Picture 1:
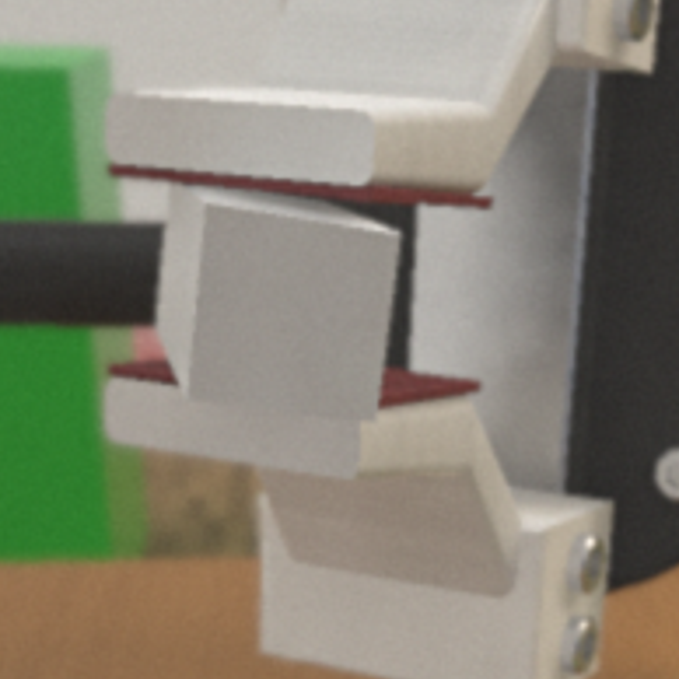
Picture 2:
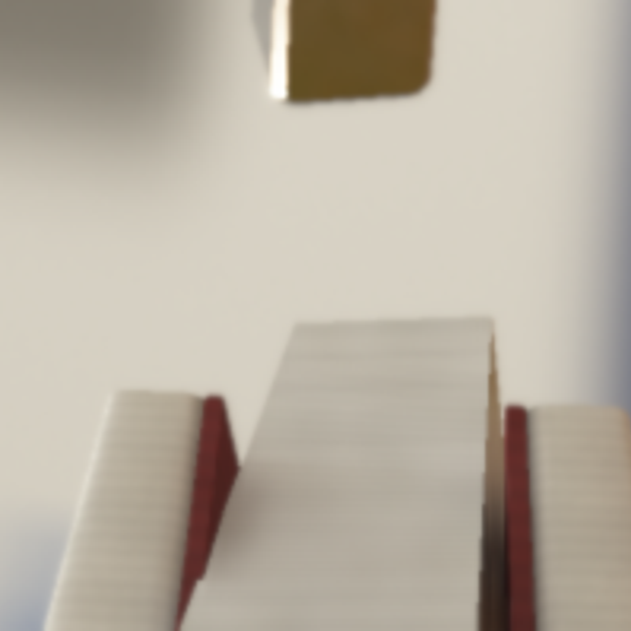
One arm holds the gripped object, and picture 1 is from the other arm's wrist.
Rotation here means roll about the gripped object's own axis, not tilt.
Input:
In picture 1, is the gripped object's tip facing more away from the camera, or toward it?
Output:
toward
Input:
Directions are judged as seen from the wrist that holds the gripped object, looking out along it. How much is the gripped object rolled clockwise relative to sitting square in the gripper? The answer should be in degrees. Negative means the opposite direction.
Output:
-4
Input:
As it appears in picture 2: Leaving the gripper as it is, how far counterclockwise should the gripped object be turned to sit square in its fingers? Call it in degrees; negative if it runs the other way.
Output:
-4
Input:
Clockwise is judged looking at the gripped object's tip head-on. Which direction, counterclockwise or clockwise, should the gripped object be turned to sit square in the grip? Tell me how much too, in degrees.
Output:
counterclockwise, 4°
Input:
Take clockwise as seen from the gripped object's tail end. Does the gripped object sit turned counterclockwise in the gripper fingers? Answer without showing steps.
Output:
yes
